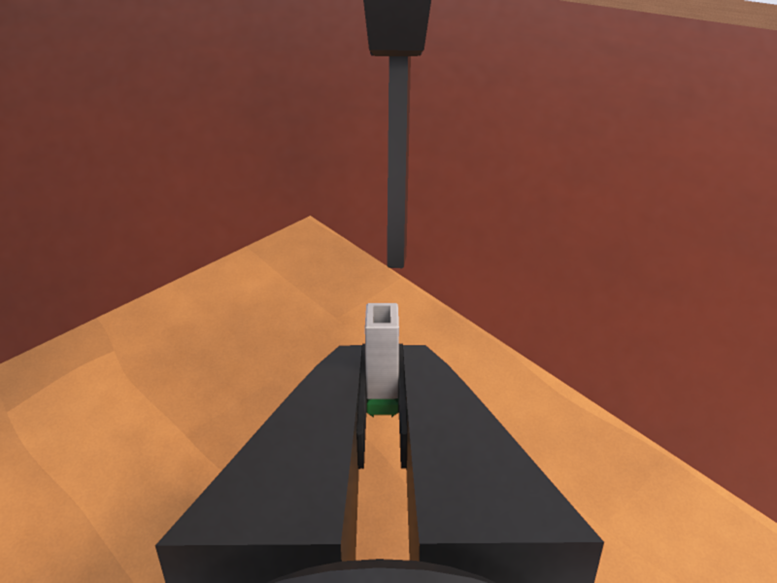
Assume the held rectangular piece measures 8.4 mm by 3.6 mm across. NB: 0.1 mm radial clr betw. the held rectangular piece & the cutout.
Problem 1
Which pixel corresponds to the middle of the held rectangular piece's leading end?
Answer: (396,263)
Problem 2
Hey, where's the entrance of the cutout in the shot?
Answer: (381,313)
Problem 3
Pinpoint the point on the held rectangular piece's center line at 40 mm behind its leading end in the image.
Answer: (400,64)
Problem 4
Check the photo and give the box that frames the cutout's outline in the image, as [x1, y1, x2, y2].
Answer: [372, 305, 390, 323]
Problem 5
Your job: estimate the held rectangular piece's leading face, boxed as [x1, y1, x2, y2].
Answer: [389, 258, 404, 268]
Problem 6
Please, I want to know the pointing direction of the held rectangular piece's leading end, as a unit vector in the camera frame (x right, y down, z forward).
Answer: [-0.01, 0.94, 0.33]
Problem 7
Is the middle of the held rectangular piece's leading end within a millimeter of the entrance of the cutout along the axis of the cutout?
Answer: no
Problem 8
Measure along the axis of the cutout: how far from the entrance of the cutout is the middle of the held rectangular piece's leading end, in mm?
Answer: 11.3 mm
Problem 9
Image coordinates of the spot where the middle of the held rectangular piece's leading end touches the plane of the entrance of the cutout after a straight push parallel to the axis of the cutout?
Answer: (396,310)
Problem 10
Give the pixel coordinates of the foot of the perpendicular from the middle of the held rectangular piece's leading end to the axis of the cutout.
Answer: (381,266)
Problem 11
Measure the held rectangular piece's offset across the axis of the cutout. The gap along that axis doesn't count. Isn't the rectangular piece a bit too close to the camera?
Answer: No
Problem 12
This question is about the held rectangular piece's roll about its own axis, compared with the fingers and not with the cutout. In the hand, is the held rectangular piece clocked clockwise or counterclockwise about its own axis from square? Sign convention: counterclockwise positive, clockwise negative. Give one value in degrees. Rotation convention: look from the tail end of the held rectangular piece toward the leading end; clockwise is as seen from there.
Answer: -6
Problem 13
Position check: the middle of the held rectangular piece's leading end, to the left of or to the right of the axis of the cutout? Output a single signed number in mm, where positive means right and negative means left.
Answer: 3.3
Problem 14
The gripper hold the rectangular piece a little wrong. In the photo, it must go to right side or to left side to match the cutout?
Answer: Left side
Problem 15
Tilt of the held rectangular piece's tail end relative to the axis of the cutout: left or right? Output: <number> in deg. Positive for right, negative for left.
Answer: 1
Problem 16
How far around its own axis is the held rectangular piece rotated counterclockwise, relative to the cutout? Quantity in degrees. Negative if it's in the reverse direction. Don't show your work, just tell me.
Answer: -6
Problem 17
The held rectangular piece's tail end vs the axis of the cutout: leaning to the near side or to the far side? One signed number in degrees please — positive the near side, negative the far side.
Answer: -5
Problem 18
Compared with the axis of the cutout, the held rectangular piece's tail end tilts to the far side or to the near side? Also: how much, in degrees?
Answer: far side, 5 degrees
